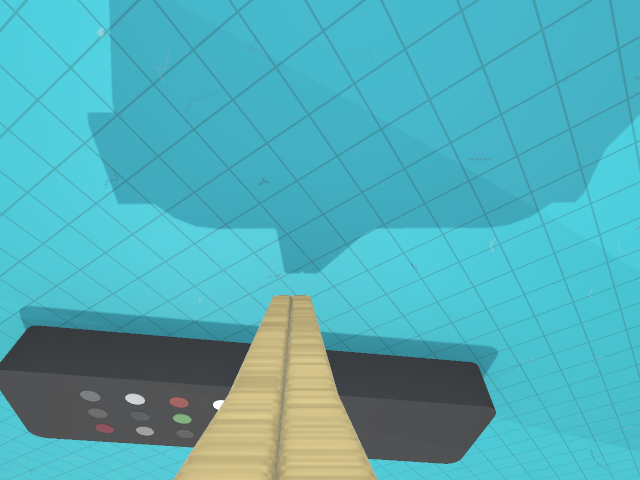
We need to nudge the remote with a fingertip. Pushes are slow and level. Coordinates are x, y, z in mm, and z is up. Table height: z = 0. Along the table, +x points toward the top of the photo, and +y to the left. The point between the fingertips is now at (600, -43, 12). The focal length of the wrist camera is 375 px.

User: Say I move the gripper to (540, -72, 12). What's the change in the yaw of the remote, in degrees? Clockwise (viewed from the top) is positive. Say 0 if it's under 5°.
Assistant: 14

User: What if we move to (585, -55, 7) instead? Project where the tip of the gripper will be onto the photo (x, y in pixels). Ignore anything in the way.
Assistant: (328, 321)

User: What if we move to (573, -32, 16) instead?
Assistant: (263, 365)

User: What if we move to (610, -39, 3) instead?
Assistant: (281, 259)

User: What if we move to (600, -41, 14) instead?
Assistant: (285, 308)
